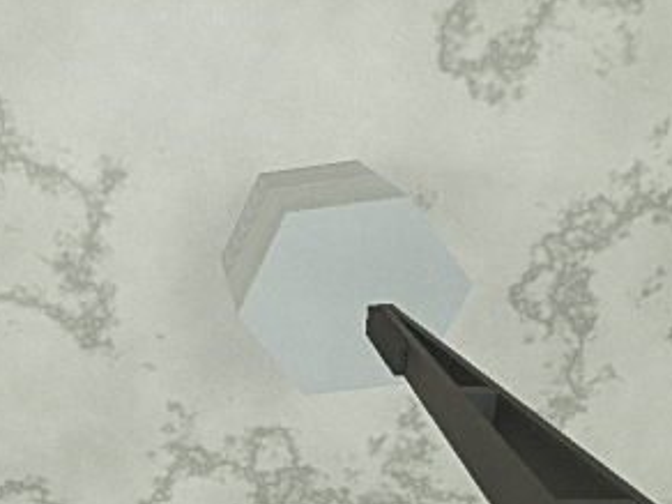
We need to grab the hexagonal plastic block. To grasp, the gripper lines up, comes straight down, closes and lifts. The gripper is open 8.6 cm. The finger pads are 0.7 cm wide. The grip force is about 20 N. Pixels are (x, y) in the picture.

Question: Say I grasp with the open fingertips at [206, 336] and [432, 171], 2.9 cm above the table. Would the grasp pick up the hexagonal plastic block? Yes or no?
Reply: Yes
